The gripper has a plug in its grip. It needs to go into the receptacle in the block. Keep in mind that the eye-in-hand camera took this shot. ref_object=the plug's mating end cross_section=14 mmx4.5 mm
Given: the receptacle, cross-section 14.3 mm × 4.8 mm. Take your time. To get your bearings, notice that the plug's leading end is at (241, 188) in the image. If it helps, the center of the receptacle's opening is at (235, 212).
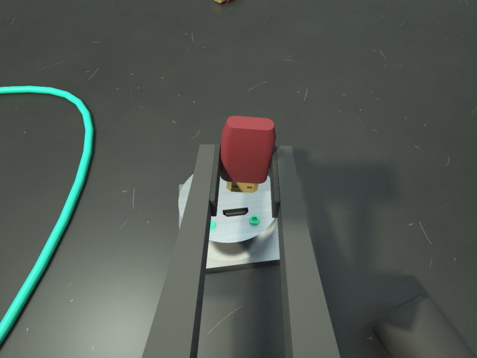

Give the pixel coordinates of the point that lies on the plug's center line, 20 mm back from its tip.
(245, 159)
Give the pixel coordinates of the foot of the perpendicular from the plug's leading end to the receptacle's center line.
(235, 172)
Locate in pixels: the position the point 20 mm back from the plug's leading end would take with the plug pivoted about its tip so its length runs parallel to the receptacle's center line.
(242, 157)
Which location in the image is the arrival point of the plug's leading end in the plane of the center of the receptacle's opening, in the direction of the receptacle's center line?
(241, 227)
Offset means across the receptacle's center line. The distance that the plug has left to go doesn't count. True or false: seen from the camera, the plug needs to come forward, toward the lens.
False
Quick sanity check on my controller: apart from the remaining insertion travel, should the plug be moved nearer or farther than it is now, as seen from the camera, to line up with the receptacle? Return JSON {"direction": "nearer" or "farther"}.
{"direction": "farther"}
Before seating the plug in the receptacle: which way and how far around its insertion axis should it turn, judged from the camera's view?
counterclockwise 9.1°
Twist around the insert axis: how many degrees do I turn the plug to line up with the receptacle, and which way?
9.1°, counterclockwise
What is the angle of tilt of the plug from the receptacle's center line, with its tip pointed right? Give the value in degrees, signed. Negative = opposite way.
-3.9
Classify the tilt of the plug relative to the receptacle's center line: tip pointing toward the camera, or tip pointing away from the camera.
away
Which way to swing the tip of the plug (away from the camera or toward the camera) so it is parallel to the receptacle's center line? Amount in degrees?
2.7° toward
